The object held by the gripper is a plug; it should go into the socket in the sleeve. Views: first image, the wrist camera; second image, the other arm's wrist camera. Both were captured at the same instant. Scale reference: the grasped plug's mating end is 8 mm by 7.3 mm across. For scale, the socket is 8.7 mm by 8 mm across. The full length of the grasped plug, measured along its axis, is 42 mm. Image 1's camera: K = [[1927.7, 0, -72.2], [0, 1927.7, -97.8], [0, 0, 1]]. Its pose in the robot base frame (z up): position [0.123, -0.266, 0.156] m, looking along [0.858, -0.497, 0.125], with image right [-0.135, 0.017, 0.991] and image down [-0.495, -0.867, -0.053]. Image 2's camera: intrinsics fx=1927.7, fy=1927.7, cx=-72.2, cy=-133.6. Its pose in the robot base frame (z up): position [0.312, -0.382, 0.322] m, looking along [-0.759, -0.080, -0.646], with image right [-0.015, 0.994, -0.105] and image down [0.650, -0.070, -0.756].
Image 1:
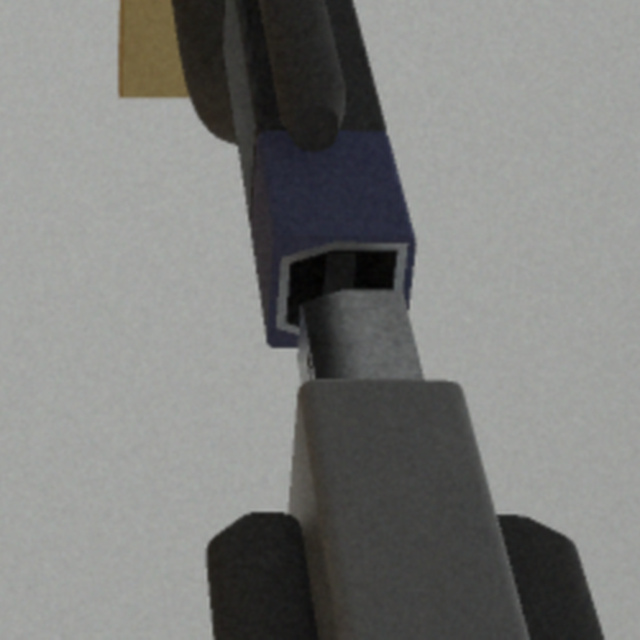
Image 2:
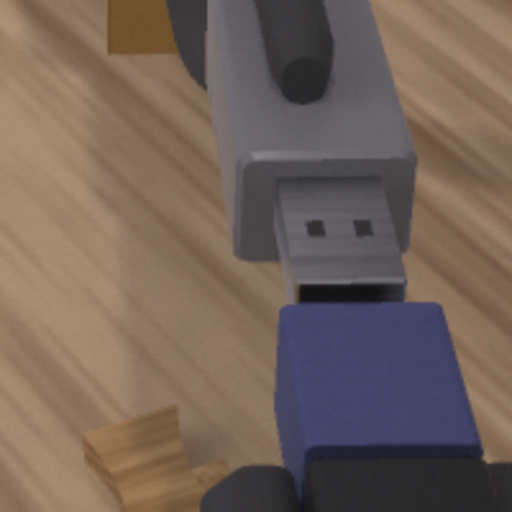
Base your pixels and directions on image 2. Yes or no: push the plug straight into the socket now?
Yes. It's lined up and straight, so slide it straight in.

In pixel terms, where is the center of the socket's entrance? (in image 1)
(340, 293)

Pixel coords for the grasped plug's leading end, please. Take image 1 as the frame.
(348, 329)

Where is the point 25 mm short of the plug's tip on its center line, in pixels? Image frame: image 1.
(402, 600)

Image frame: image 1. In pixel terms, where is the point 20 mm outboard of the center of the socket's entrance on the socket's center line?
(380, 492)

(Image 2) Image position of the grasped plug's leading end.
(348, 318)

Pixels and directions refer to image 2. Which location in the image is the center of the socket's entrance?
(356, 359)

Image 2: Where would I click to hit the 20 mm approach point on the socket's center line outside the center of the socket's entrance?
(316, 179)

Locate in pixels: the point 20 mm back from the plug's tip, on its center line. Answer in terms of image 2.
(310, 147)

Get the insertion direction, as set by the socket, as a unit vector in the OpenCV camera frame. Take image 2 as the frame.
[-0.03, 0.50, -0.87]

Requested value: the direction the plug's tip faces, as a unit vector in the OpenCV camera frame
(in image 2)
[-0.03, 0.50, -0.87]

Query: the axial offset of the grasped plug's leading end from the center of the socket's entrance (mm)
4.1 mm

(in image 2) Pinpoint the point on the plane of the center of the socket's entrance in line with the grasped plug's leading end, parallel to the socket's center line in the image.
(357, 359)

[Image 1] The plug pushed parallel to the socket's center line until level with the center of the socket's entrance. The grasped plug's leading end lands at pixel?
(340, 292)

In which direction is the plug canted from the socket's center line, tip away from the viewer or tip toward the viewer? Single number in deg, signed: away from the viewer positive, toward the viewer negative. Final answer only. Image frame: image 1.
0

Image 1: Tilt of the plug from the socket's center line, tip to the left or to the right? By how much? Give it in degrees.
0°
